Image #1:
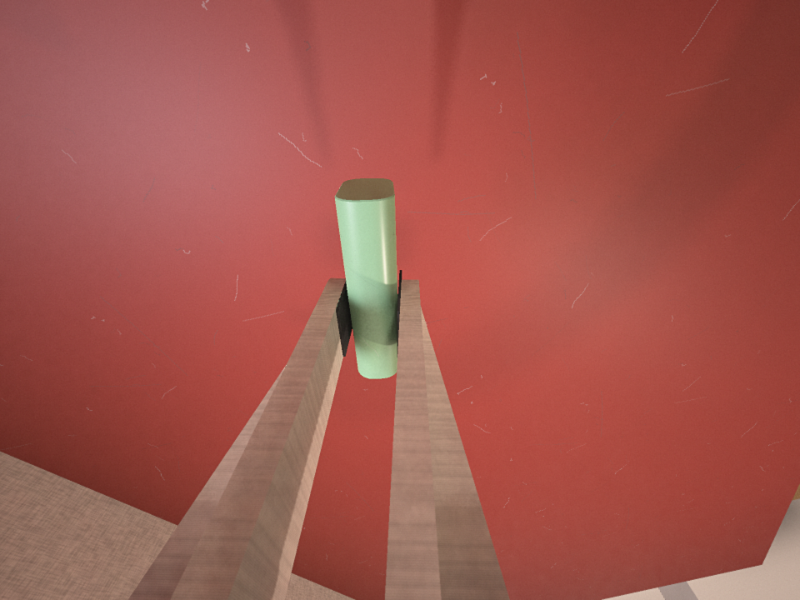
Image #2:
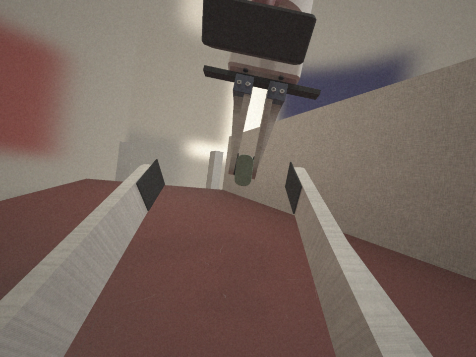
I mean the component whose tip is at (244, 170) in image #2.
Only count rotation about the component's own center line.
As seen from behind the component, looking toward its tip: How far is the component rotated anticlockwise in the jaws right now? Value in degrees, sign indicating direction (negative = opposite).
-4.4
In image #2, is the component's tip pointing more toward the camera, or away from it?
toward
